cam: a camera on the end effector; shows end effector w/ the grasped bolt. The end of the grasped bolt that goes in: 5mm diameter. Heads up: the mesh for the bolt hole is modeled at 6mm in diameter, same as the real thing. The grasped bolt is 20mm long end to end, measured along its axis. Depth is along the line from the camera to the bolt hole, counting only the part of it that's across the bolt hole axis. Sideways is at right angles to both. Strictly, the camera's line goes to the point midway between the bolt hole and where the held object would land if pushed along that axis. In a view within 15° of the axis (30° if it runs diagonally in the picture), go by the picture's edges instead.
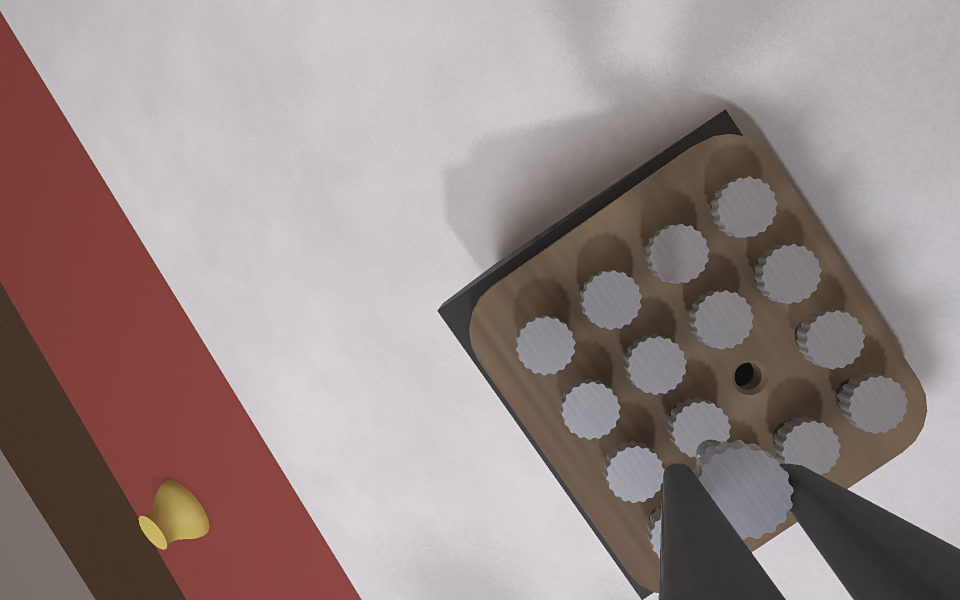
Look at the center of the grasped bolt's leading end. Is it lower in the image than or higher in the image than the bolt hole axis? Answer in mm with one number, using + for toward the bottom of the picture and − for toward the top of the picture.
+15.8
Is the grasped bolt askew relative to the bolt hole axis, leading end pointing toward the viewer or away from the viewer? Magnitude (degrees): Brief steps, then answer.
Leading end at [711, 454]
10 mm back along its center line: [725, 471]
If it were straight, that would be at [737, 476]
The difference has a component of 11.3 px toward the viewer
At about 6.84 px/mm, that's 11.3 / 6.84 = 1.7 mm
Its rear end leans asin(1.7 / 10) = 10° that way, so its leading end points away from the viewer
Answer: 10° away
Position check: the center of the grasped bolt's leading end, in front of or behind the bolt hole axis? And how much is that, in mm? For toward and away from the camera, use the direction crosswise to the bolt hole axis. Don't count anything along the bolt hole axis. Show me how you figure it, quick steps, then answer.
Leading end at [711, 454], bolt hole at [749, 377]
Gap along the axis ≈ 36.6 mm
Pushed straight in, it lands at [649, 400]
Its miss has a component of 72.0 px toward the viewer
Scale that way ≈ 4.53 px/mm
Offset = 72.0 / 4.53 = 15.9 mm
Answer: 15.9 mm in front
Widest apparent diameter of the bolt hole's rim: 28 px
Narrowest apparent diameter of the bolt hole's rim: 27 px
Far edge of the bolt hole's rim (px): [761, 384]
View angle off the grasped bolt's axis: 18°
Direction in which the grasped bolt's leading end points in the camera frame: [0.15, -0.01, 0.99]
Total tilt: 10°
